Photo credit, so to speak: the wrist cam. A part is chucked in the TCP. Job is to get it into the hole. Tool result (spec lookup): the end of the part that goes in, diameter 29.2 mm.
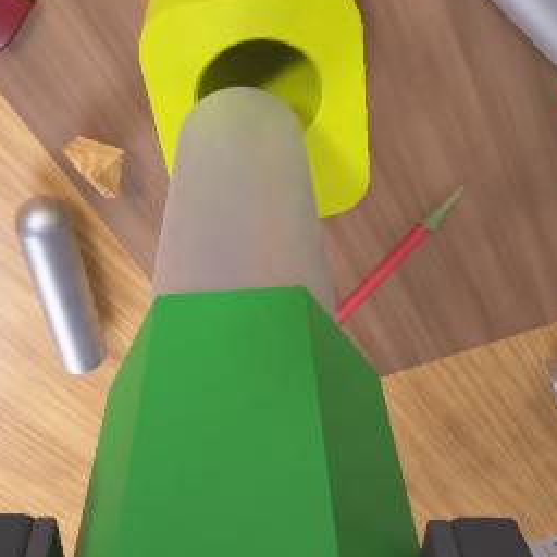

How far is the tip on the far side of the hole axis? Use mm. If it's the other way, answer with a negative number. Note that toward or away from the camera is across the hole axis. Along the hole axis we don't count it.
5.0

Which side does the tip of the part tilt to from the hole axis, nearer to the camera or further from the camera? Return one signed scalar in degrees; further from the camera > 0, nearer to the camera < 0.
5

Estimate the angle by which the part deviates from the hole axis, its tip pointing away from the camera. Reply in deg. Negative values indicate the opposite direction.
5

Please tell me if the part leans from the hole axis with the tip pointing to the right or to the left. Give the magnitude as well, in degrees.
1° right

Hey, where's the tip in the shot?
(240, 146)

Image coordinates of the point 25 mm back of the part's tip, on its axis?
(240, 203)

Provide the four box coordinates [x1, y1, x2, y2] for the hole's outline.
[198, 41, 322, 151]

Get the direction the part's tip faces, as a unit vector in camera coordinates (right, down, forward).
[0.05, -0.50, 0.86]

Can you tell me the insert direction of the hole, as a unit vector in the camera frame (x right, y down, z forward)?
[0.02, -0.58, 0.82]

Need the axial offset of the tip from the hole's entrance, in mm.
12.3

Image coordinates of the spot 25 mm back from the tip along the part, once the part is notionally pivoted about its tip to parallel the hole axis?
(243, 212)

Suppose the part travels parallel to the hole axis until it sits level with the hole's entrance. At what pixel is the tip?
(239, 119)
